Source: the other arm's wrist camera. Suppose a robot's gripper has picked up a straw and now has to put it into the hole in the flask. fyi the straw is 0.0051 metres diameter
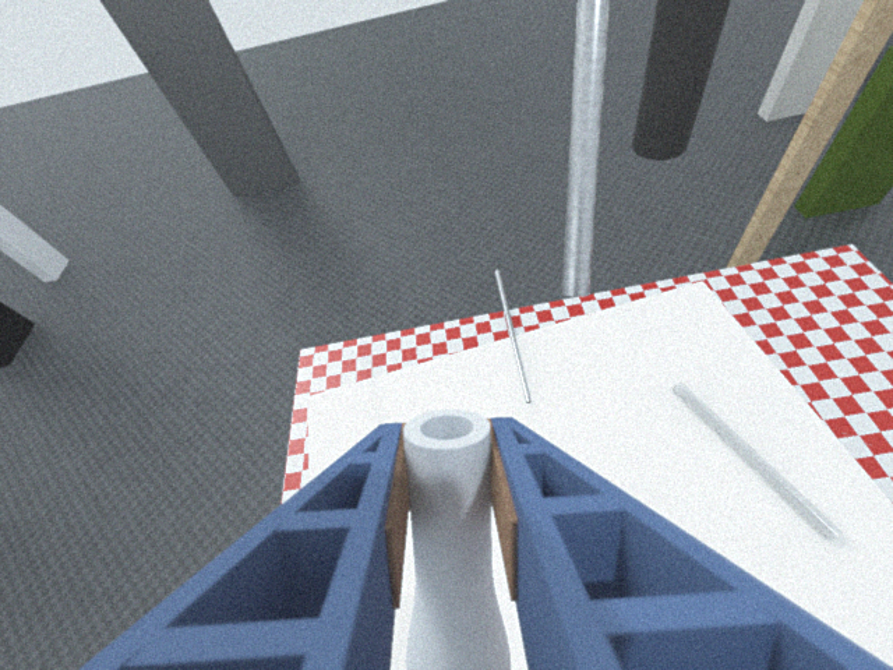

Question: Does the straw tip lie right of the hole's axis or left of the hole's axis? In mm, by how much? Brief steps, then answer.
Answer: Tip at (575, 294), hole at (446, 426)
Gap along the axis ≈ 21.5 mm
Pushed straight in, it lands at (571, 397)
Its miss has a component of 124.8 px right
Scale that way ≈ 5.19 px/mm
Offset = 124.8 / 5.19 = 24.0 mm
Final answer: right, 24.0 mm
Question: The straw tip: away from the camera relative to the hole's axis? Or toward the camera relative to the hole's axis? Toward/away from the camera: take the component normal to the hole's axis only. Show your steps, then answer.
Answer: Tip at (575, 294), hole at (446, 426)
Gap along the axis ≈ 21.5 mm
Pushed straight in, it lands at (571, 397)
Its miss has a component of 31.4 px away from the camera
Scale that way ≈ 2.2 px/mm
Offset = 31.4 / 2.2 = 14.3 mm
Final answer: away
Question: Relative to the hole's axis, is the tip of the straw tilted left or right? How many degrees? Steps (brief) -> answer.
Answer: Tip at (575, 294)
30 mm back along its center line: (585, 125)
If it were straight, that would be at (581, 124)
The difference has a component of 5.1 px right
At about 5.89 px/mm, that's 5.1 / 5.89 = 0.9 mm
Its back end leans asin(0.9 / 30) = 2° that way, so its tip points left
Final answer: left, 2°
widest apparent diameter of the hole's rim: 54 px
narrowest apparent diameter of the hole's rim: 25 px
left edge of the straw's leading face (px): (561, 294)
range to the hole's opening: 7.8 cm
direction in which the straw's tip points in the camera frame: [0.01, 0.97, 0.24]
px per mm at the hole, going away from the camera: 2.7
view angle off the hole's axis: 63°
